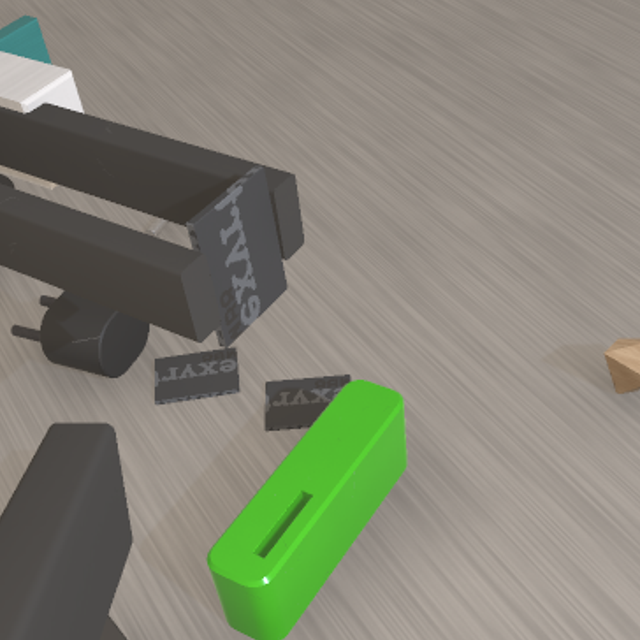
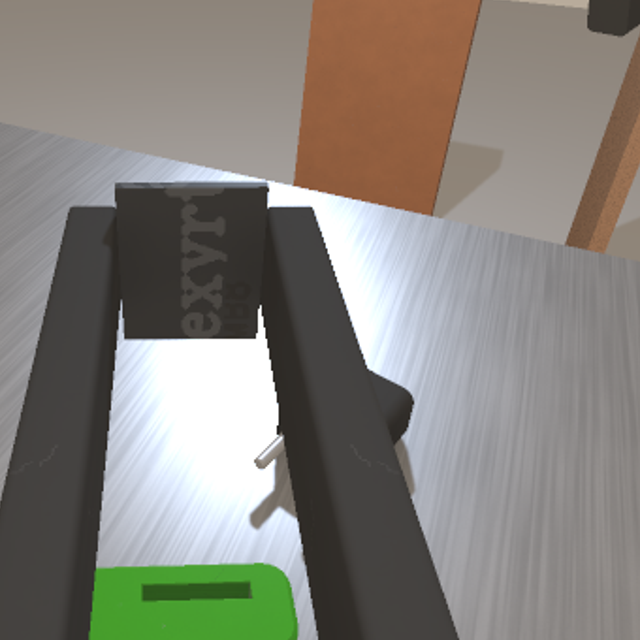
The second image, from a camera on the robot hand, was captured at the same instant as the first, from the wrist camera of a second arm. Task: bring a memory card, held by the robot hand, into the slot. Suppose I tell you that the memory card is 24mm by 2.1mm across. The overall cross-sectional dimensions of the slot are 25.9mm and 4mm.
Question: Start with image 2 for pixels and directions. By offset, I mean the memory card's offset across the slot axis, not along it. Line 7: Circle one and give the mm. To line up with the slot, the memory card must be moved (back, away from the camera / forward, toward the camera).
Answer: Forward, toward the camera, 3 mm
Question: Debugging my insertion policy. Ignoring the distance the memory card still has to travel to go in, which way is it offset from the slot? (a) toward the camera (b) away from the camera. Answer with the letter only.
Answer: b
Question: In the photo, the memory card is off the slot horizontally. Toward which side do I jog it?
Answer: The right side
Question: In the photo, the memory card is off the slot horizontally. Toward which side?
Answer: The left side
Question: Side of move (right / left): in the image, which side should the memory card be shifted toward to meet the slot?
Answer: Right
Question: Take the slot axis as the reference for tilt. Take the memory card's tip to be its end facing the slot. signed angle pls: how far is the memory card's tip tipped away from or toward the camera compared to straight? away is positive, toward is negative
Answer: +3°
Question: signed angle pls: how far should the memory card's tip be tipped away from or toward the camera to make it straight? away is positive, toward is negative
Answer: -3°
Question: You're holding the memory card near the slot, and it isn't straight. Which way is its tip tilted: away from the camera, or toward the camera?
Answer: away
